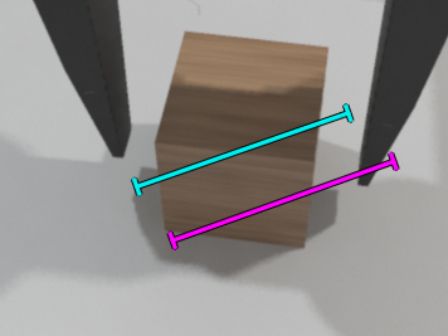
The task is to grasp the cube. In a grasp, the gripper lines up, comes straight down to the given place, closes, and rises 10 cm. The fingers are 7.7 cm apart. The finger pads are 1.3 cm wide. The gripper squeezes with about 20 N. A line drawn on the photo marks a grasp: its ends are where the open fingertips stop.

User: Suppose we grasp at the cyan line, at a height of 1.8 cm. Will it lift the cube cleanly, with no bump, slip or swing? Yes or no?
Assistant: Yes
